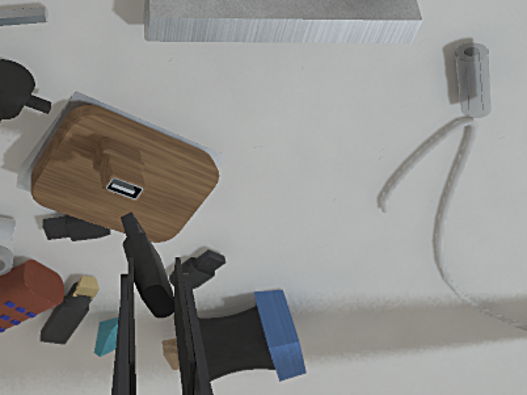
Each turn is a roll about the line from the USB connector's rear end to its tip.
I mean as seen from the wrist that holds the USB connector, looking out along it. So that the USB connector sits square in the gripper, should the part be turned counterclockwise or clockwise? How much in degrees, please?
clockwise, 23.9°
